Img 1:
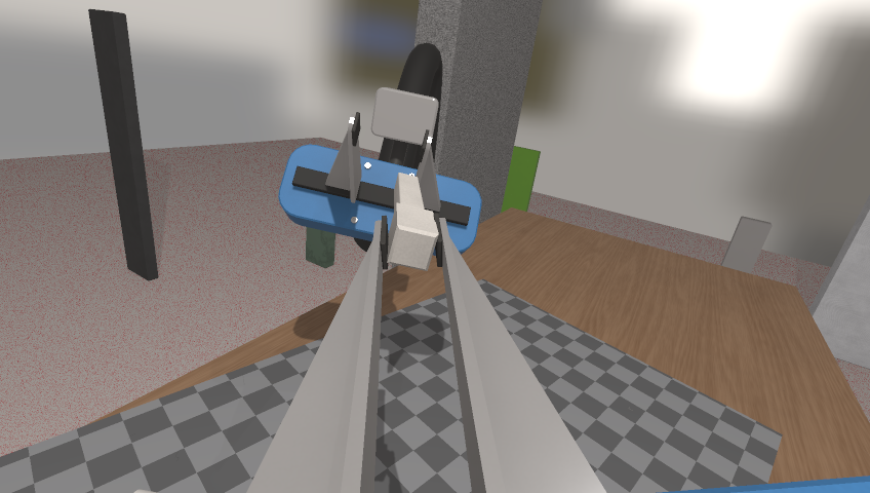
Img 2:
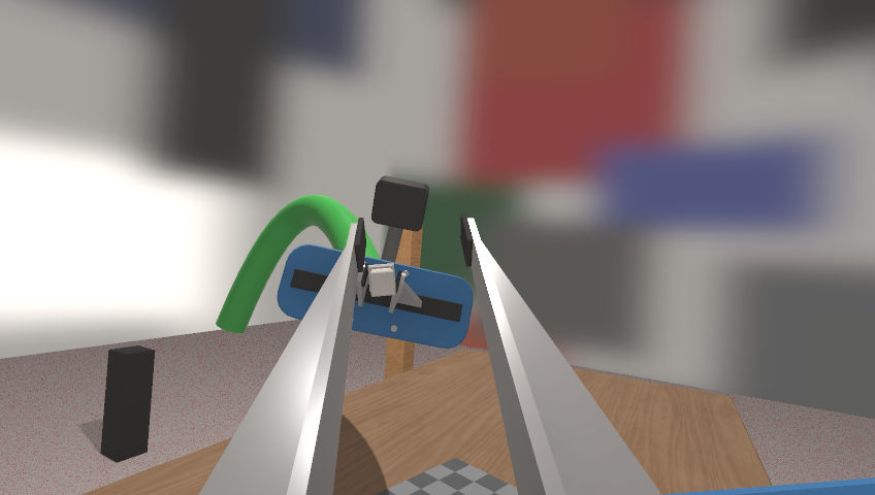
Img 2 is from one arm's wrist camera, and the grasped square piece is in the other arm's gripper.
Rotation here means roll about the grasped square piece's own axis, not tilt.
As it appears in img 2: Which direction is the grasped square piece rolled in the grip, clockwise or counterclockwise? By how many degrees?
17° counterclockwise
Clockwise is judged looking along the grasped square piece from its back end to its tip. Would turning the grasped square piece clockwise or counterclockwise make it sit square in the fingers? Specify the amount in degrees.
17° counterclockwise
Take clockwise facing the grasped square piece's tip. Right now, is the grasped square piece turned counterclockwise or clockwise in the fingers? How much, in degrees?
17° counterclockwise
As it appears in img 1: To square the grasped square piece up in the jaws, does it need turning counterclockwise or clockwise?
counterclockwise
